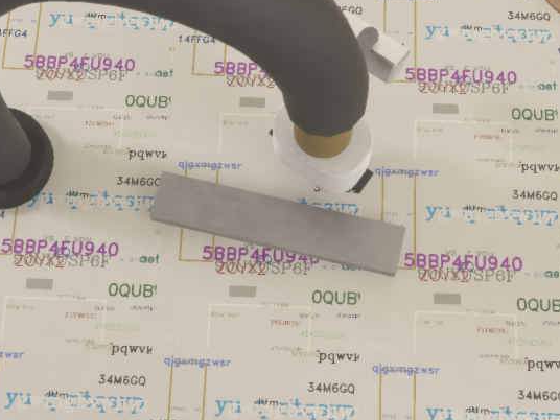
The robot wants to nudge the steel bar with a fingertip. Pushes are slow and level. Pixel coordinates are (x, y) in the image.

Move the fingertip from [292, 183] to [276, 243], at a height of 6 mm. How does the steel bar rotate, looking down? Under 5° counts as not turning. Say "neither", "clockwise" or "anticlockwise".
clockwise
